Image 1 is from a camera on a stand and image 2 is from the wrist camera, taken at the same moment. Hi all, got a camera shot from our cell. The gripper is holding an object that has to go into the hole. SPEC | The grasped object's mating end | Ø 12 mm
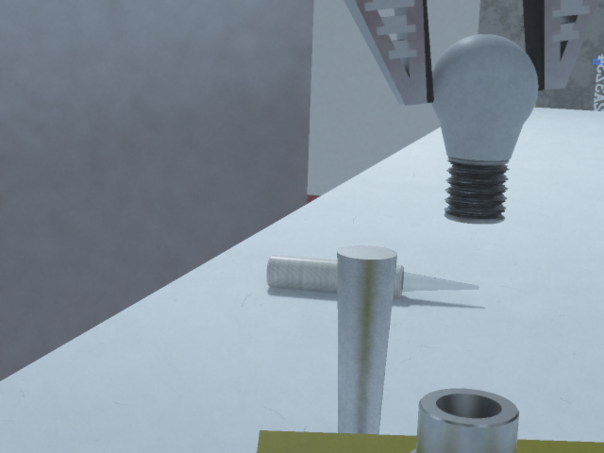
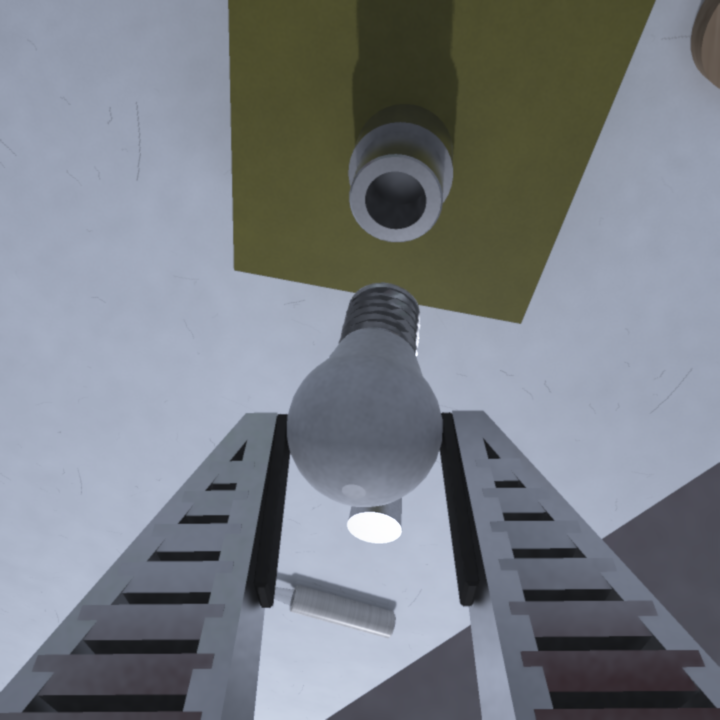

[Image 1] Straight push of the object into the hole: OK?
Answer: No. Move the object 1.5 mm right. Then push it straight in.

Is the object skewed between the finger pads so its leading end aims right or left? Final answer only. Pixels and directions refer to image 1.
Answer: Left
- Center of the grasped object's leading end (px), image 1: [474, 218]
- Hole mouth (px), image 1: [468, 405]
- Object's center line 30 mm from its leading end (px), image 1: [485, 60]
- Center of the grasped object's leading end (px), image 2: [384, 311]
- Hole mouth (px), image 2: [395, 201]
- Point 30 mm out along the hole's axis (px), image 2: [381, 279]
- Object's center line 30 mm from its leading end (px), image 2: [359, 459]
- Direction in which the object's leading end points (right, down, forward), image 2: [0.13, -0.67, 0.73]
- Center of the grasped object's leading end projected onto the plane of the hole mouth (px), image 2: [401, 205]
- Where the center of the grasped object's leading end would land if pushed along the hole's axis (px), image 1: [461, 404]
